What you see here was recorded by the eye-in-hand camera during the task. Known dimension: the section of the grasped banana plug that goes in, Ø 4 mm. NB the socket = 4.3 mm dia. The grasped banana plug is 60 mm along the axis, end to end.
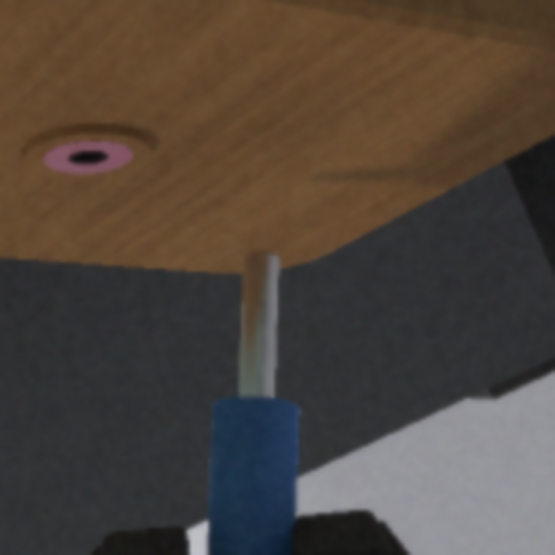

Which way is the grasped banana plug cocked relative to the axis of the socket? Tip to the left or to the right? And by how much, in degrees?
Right, 7°
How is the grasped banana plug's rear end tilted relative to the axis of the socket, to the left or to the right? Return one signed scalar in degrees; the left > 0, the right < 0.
7
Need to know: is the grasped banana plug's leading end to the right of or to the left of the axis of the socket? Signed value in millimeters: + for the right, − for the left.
17.9
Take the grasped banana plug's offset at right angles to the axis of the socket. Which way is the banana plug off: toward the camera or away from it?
Away from the camera, 14.6 mm.
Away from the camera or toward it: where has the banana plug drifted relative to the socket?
Away from it
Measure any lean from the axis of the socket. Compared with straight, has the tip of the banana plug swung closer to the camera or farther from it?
farther
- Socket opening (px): [88, 157]
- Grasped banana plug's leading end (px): [261, 253]
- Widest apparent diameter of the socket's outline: 41 px
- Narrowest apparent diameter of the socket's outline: 14 px
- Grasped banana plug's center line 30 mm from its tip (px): [252, 513]
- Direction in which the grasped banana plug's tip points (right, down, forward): [0.04, -0.98, 0.18]
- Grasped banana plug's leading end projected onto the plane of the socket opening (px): [255, 188]
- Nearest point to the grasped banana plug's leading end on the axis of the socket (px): [94, 228]
